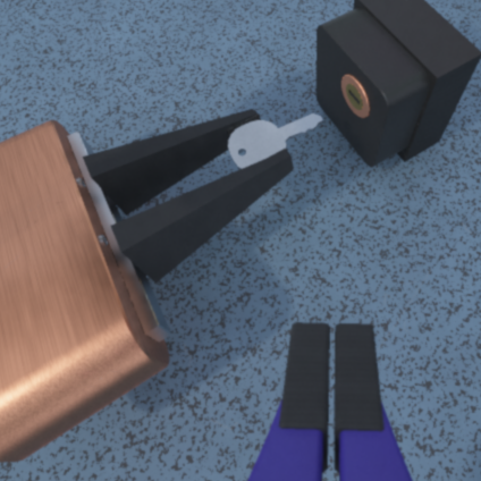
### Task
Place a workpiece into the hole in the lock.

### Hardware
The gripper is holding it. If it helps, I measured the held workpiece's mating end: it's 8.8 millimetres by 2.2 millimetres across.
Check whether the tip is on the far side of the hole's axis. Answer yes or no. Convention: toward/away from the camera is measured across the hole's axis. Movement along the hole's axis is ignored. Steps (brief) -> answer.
Tip at [321, 119], hole at [354, 97]
Gap along the axis ≈ 18.8 mm
Pushed straight in, it lands at [351, 103]
Its miss has a component of 5.5 px away from the camera
Scale that way ≈ 0.8 px/mm
Offset = 5.5 / 0.8 = 6.9 mm
Answer: yes
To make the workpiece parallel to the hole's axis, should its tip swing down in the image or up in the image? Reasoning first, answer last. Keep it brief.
Tip at [321, 119]
30 mm back along its center line: [268, 142]
If it were straight, that would be at [271, 145]
The difference has a component of 4.4 px up in the image
At about 2.02 px/mm, that's 4.4 / 2.02 = 2.2 mm
Its back end leans asin(2.2 / 30) = 4° that way, so its tip points down in the image
Answer: up
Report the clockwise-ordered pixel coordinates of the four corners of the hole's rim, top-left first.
[349, 89], [360, 101], [359, 105], [348, 92]
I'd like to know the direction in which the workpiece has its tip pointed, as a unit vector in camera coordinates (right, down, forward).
[0.88, -0.42, 0.21]
